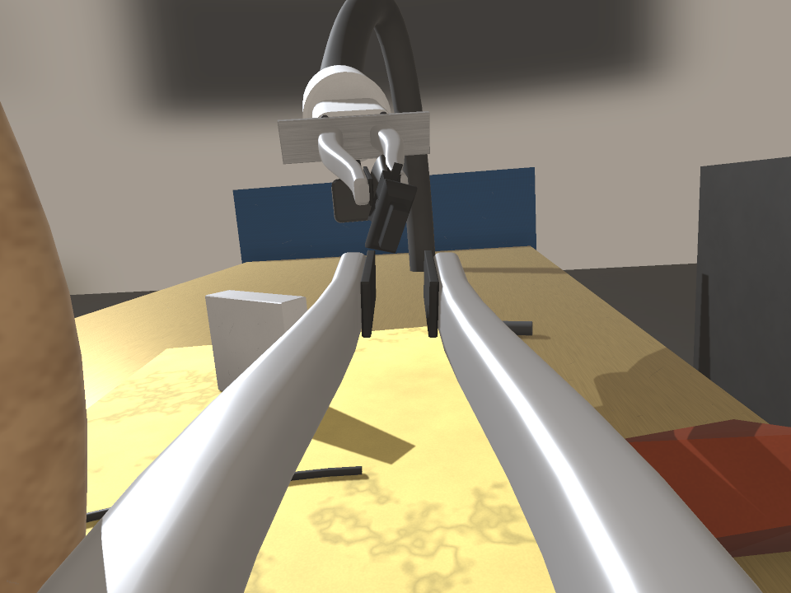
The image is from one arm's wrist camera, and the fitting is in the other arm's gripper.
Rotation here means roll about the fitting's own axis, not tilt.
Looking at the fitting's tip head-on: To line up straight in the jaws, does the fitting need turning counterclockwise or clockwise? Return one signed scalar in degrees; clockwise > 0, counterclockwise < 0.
-18

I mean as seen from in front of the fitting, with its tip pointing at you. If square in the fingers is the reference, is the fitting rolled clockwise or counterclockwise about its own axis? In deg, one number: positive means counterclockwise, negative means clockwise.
-18

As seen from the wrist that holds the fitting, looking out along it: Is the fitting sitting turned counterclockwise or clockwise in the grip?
Counterclockwise

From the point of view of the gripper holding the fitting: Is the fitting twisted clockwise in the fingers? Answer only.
No
